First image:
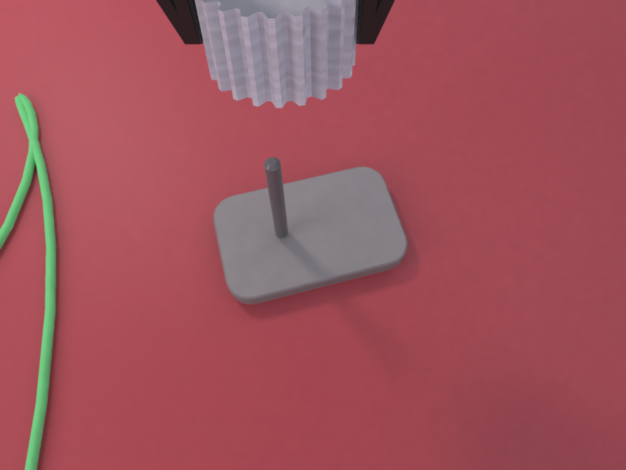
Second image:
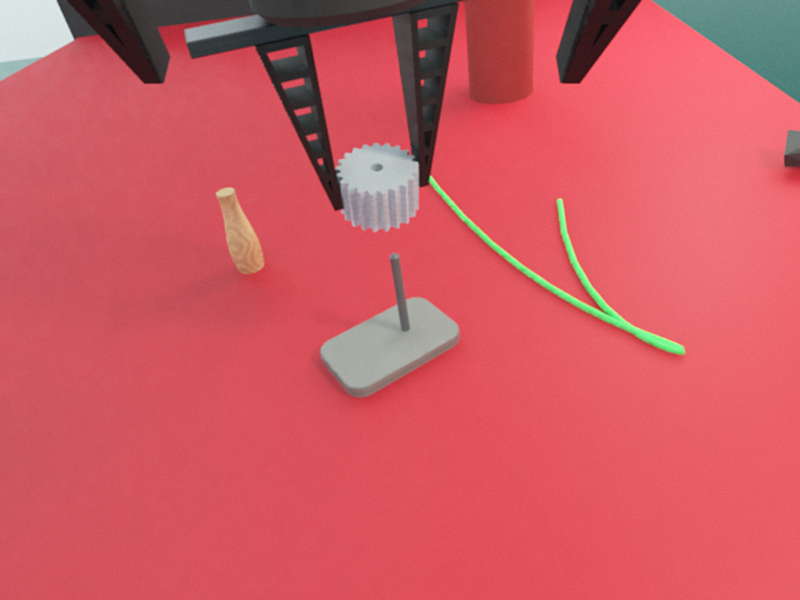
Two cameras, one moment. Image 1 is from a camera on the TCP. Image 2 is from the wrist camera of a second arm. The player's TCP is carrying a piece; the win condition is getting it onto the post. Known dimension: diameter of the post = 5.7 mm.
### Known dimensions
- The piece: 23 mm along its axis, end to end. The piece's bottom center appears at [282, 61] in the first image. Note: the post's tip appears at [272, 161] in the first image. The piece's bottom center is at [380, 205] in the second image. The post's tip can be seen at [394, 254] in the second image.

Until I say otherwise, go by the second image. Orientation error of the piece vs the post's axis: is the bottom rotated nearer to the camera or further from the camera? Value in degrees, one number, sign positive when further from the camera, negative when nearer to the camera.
12
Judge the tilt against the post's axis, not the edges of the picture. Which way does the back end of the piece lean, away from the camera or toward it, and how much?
Toward the camera, 12 degrees.
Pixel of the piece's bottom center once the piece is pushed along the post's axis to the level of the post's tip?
[389, 264]
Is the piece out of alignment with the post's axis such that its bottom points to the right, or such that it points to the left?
left
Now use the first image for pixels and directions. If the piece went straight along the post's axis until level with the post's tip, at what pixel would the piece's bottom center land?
[288, 141]
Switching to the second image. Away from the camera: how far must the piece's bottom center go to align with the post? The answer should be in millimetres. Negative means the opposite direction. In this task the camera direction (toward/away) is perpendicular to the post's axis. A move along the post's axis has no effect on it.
9
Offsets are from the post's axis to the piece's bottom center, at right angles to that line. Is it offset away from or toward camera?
Toward
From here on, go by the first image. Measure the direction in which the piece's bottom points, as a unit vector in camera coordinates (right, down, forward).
[0.02, 0.60, 0.80]
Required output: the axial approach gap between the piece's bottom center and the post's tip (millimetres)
37 mm
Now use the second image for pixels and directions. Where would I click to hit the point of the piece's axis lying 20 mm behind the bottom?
[377, 173]
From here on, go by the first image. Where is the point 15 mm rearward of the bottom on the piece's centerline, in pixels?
[278, 7]
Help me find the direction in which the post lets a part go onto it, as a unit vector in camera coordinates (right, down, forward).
[0.00, 0.42, 0.91]
